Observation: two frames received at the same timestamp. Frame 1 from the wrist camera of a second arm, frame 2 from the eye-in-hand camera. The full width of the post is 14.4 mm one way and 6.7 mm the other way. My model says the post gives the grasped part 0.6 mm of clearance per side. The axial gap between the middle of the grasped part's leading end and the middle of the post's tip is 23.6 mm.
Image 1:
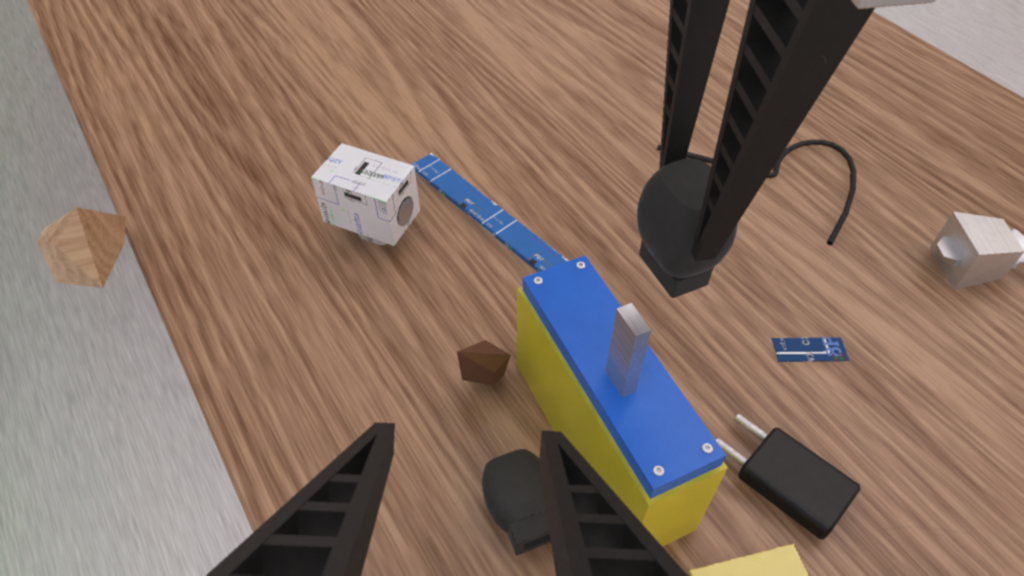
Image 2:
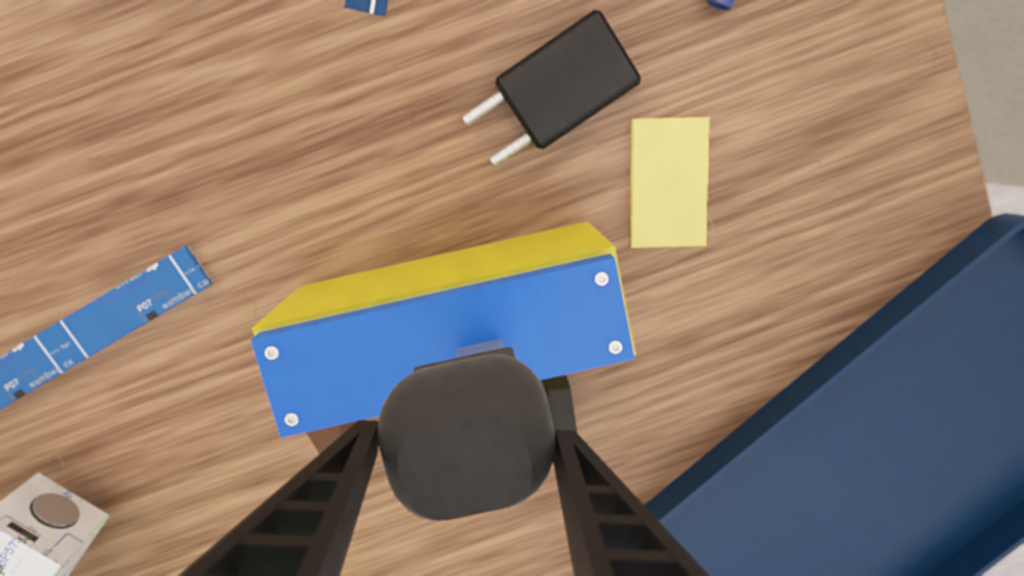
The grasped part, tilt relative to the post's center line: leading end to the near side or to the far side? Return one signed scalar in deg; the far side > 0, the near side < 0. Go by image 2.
0
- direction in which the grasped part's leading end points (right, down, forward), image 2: [-0.03, -0.20, 0.98]
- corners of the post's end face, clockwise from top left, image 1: [616, 308], [631, 302], [651, 330], [636, 336]
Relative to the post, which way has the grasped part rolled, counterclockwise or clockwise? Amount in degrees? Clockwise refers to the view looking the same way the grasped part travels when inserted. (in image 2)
clockwise, 1°
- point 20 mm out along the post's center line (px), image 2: [480, 432]
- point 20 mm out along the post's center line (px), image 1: [640, 286]
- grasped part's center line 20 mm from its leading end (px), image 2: [468, 421]
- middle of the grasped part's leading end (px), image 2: [469, 388]
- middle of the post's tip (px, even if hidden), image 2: [480, 402]
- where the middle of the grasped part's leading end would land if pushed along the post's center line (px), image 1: [662, 309]
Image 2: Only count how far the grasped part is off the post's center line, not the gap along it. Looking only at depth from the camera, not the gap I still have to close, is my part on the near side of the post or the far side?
It's on the near side.
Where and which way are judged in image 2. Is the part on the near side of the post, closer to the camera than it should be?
Yes
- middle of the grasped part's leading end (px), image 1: [672, 269]
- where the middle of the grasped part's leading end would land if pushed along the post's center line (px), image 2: [471, 357]
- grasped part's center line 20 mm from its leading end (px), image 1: [682, 230]
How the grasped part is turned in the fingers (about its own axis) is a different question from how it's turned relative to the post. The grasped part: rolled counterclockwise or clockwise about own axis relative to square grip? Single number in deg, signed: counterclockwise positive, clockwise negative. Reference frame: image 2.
16
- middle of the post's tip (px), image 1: [633, 319]
